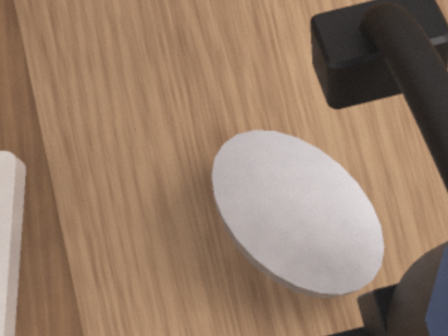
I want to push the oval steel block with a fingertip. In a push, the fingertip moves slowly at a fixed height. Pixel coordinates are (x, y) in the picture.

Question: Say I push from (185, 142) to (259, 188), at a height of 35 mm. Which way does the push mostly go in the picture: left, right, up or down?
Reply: right

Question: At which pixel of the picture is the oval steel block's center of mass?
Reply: (294, 217)

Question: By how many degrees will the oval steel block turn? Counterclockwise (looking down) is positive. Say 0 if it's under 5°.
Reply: 0
